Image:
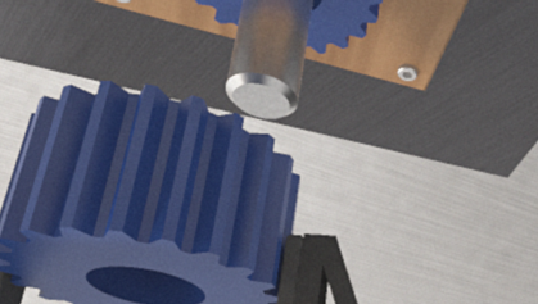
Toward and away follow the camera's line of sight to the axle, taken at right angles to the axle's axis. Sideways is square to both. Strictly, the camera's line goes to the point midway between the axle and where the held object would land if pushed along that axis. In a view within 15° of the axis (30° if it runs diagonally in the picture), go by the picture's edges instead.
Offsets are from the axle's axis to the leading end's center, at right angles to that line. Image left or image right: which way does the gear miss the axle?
Image left
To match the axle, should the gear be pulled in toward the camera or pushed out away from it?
Pushed out
